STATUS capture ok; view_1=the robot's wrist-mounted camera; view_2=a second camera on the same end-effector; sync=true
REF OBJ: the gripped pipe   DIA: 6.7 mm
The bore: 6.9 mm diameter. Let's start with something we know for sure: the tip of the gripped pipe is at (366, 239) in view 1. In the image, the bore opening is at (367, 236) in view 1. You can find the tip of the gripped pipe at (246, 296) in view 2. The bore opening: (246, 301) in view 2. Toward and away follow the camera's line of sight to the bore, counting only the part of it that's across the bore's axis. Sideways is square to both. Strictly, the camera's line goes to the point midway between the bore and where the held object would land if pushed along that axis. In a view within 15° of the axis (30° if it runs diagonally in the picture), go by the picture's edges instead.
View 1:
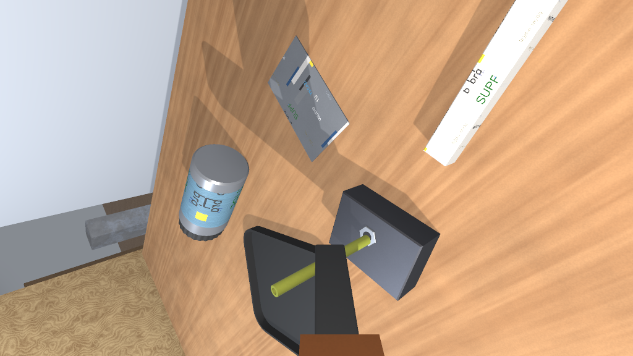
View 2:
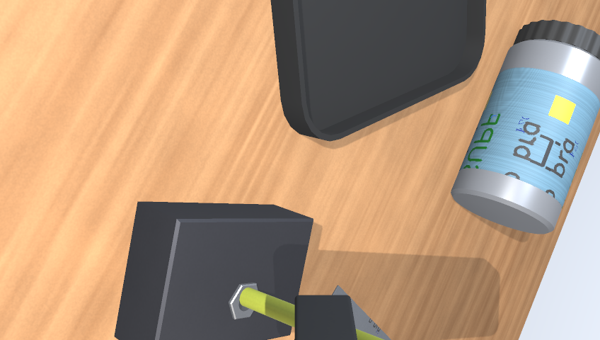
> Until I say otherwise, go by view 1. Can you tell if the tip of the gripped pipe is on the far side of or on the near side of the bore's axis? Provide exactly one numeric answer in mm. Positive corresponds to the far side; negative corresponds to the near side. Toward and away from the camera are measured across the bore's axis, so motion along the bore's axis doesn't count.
1.3
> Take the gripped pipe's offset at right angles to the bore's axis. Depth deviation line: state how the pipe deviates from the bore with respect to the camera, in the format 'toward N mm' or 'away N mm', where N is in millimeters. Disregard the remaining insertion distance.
away 1.3 mm
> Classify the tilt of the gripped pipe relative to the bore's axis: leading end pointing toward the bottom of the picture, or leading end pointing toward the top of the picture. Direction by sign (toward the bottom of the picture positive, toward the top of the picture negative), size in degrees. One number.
-0.6
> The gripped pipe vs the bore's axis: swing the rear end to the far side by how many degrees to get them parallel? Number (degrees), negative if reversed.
-4.0
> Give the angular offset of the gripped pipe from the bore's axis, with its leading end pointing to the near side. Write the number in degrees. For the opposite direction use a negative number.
4.0
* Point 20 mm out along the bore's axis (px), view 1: (347, 246)
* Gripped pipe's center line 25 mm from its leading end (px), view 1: (340, 254)
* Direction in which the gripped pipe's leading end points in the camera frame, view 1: [0.75, -0.25, 0.62]
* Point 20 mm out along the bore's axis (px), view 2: (286, 322)
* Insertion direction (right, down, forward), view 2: [-0.72, -0.21, 0.67]
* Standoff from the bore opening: 0.4 mm
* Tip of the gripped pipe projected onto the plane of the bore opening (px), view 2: (245, 296)
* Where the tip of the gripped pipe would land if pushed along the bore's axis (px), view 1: (367, 239)
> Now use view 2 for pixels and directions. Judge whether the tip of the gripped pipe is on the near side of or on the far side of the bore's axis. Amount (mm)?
1.5 mm to the near side
